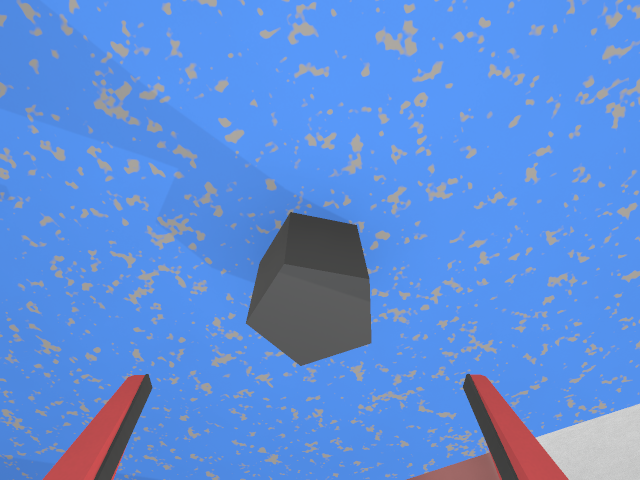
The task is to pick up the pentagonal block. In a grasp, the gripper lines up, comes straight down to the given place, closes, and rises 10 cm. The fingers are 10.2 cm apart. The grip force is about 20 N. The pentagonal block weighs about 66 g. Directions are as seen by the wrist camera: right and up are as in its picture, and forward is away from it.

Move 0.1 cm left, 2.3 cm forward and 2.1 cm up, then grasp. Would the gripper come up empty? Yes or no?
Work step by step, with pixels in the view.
Open fingertips: (175, 304) and (439, 305)
Their height above the table: 4.0 cm
Way in: clear.
The fingers overlap it by 0.4 cm from their tips.
Width at the pads: 4.5 cm
Once gripped, the pads press on it about 20° from head-on.
Weight: about 66 g
Center of mass: (314, 284), 0.3 cm horizontally from the middle of where it's gripped
The pads can hold that.
Answer: No

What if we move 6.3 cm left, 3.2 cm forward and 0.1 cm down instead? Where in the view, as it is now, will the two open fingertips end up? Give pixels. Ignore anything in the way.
(31, 354) and (282, 354)

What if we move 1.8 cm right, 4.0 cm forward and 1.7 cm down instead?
(235, 385) and (470, 385)
